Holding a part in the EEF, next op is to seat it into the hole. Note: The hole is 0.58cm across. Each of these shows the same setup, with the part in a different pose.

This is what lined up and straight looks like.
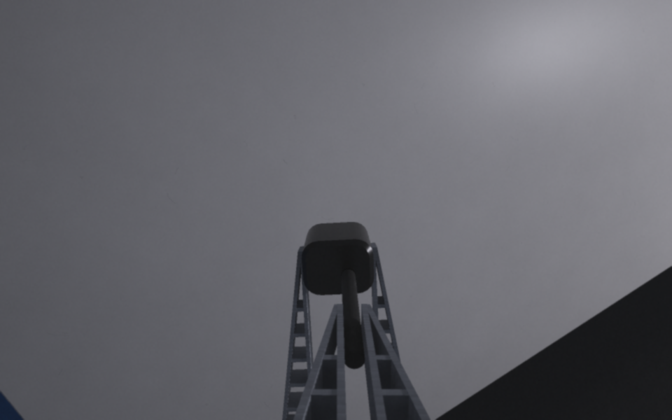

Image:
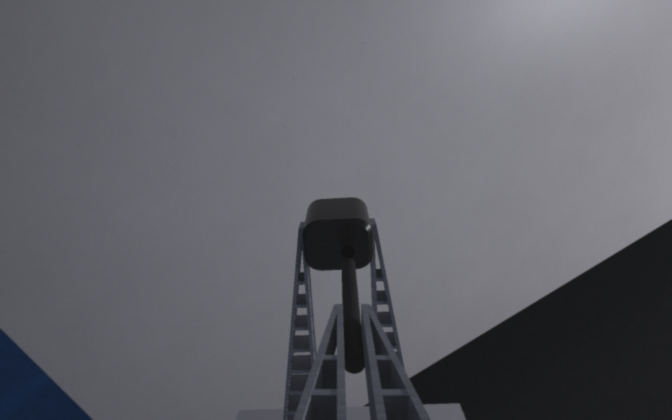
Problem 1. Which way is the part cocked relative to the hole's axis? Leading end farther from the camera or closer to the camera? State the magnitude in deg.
0.0 deg

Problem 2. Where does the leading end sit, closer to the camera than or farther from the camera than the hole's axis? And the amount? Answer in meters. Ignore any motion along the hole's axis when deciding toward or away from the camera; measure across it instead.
0.001 m farther
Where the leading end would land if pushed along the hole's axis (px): (347, 255)
